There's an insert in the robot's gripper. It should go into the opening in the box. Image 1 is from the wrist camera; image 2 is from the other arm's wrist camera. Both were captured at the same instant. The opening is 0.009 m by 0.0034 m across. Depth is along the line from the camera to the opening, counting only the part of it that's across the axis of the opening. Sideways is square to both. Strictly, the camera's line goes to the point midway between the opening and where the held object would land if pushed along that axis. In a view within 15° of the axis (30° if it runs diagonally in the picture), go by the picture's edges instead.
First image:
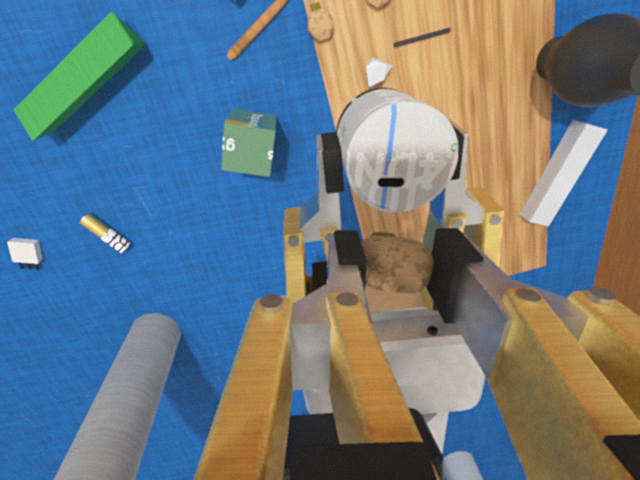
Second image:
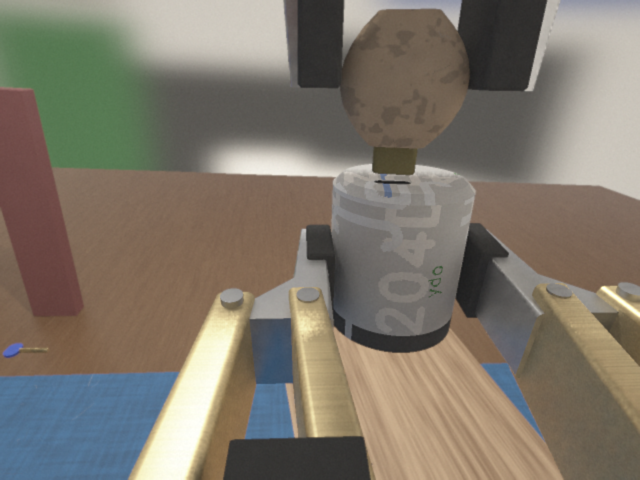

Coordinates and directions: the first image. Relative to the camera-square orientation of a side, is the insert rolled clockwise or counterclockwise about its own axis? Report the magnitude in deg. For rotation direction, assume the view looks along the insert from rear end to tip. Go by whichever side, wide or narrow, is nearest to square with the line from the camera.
Clockwise, 29 degrees

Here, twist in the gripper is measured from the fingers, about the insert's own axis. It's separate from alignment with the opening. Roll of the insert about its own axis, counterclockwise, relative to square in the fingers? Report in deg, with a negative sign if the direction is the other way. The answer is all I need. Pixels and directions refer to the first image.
-6

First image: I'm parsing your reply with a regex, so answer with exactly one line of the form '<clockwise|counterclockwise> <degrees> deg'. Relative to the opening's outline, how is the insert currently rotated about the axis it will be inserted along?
clockwise 4 deg

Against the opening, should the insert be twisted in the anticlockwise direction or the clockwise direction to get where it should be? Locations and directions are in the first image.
anticlockwise

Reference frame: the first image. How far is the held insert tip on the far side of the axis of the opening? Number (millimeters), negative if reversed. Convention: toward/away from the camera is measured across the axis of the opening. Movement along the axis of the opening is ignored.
+13
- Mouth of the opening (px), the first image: [391, 182]
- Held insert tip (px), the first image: [382, 235]
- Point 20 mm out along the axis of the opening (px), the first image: [406, 205]
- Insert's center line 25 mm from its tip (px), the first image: [400, 278]
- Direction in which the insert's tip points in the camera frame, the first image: [-0.03, -0.48, 0.87]
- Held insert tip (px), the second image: [392, 172]
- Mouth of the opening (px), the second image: [392, 182]
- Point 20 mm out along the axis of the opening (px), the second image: [401, 96]
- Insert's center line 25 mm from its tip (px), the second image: [407, 30]
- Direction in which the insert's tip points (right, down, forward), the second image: [-0.01, 0.91, 0.42]
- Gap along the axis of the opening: 6 mm
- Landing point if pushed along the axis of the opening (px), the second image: [389, 202]
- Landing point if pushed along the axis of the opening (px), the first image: [379, 227]
